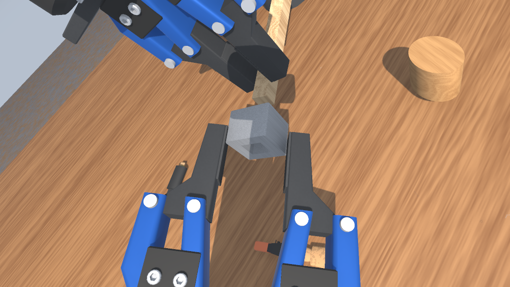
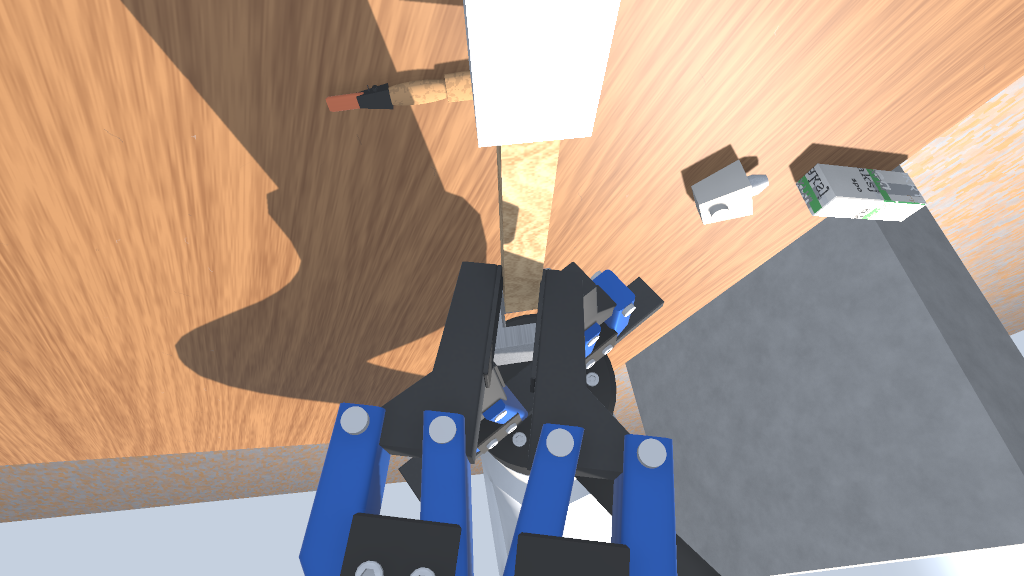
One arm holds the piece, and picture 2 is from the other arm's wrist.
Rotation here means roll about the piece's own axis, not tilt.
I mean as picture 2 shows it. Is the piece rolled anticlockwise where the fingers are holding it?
No

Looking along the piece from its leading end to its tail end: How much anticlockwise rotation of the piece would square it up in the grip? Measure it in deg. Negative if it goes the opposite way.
31

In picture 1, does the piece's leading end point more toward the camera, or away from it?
Away

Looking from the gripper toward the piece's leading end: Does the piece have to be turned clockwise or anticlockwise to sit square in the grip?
Clockwise
